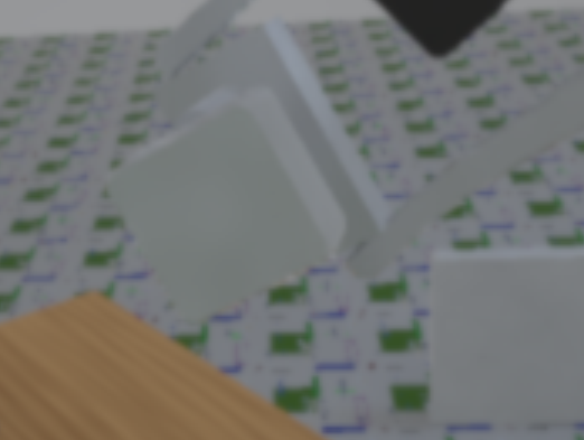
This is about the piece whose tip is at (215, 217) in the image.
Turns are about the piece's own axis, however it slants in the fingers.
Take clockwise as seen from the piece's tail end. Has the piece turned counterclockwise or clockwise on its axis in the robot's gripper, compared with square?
Counterclockwise
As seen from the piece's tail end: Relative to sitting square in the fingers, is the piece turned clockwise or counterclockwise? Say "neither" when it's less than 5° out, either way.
Counterclockwise
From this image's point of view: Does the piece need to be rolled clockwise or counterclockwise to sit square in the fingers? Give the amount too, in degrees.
14.6° counterclockwise
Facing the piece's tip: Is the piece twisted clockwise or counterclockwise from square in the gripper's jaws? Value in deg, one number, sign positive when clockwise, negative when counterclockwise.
+14.6
